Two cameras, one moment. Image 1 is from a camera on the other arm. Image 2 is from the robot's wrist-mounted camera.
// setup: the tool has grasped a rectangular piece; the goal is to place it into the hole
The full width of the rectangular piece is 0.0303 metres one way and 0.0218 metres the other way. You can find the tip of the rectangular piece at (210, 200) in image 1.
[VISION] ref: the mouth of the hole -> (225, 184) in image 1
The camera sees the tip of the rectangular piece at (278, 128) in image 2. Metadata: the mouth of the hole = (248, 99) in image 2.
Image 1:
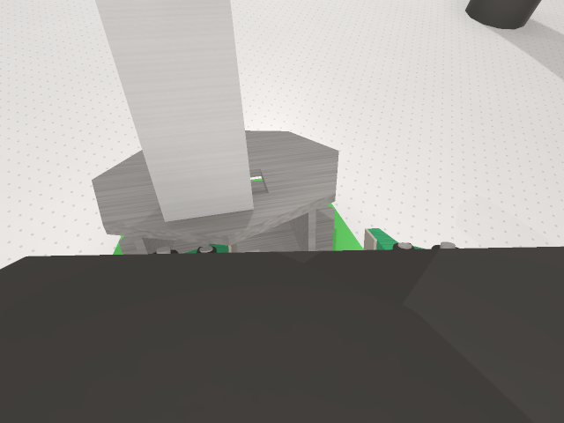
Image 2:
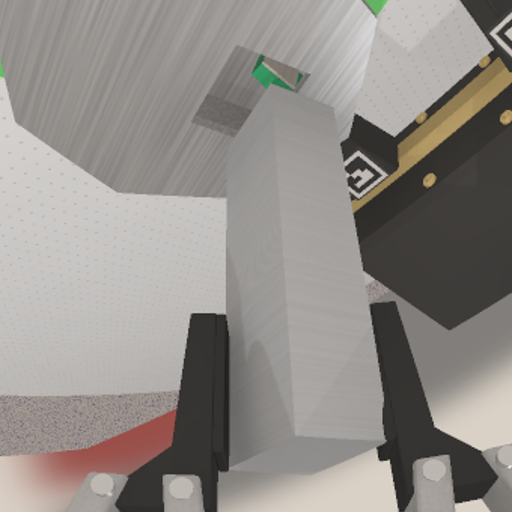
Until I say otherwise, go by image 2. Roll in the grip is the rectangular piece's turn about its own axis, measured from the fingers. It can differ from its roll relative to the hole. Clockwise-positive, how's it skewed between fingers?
+29.7°
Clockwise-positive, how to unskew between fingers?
-29.7°
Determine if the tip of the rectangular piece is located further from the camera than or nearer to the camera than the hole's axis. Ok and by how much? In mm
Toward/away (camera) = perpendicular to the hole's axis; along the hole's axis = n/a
Further, 12.0 mm
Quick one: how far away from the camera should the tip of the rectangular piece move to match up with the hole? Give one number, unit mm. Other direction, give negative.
-12.0
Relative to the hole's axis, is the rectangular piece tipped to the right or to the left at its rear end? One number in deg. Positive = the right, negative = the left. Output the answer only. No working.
0.0
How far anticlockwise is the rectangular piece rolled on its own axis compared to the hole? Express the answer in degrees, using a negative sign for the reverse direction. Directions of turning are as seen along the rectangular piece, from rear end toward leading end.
0.2
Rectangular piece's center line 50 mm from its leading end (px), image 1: (179, 48)
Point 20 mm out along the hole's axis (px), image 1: (218, 138)
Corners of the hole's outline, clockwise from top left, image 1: (187, 177), (260, 168), (268, 192), (183, 204)
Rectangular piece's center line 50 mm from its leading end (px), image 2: (289, 261)
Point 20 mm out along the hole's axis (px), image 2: (250, 145)
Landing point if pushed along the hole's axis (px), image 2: (278, 126)
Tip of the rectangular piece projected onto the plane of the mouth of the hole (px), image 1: (211, 202)
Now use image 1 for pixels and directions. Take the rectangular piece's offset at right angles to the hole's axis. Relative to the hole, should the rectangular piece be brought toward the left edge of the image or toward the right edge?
It should be brought toward the right edge.
